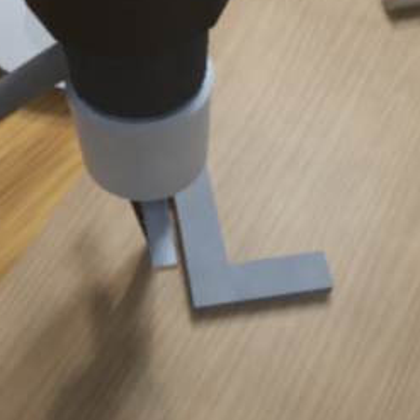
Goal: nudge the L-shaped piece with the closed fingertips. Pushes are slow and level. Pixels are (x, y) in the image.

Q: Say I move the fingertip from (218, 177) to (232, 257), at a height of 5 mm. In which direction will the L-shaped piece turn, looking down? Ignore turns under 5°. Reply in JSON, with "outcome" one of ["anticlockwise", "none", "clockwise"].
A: {"outcome": "none"}
